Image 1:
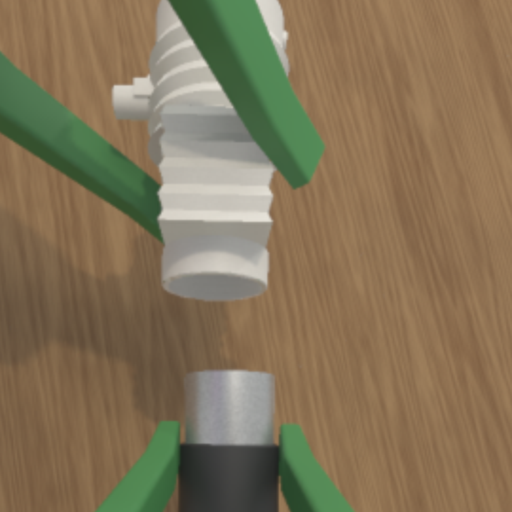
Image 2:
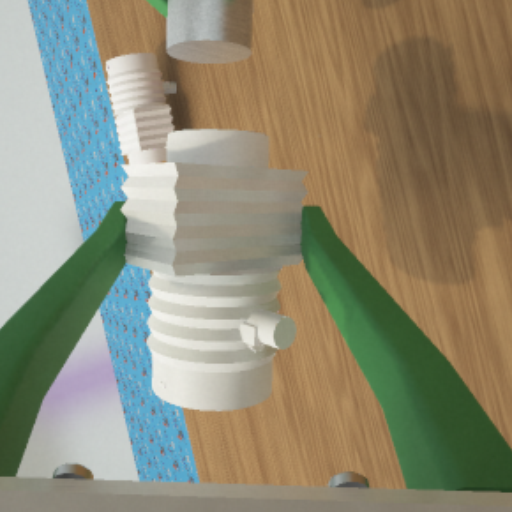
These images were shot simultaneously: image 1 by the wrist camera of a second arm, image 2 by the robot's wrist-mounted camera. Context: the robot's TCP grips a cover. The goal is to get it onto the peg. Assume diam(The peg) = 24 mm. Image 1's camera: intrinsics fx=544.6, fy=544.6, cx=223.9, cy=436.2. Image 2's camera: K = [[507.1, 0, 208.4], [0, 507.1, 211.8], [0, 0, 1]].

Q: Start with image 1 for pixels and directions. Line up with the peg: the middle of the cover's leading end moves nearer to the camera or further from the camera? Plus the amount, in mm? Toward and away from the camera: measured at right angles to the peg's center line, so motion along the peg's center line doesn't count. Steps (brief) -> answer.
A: Image 1: leading end at (214,288), peg at (230,375)
Image 2: leading end at (218,135), peg at (209,52)
Let g be the gap along the axis, d the offset away from image 1's camera, and s the offset to the right in image 1
s ≈ -4.5 mm
In image 1 it looks 23.3 mm out along the axis: 0.99 g - 0.1 d = 23.3
In image 2 it looks 3.1 mm across the axis (right is positive): 0.79 d - 0.61 s = 3.1
Solving: g = 23.6 mm, d = 0.4 mm
Answer: 0.4 mm nearer
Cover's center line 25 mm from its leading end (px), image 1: (216,194)
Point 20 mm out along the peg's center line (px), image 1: (231,301)
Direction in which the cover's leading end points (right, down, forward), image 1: [-0.02, 1.00, 0.01]
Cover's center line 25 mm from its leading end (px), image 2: (216,225)
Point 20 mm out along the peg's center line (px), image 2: (207,124)
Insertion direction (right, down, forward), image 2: [0.02, -1.00, -0.04]
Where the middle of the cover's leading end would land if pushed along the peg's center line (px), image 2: (220,49)
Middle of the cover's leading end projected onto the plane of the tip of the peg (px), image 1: (213,375)
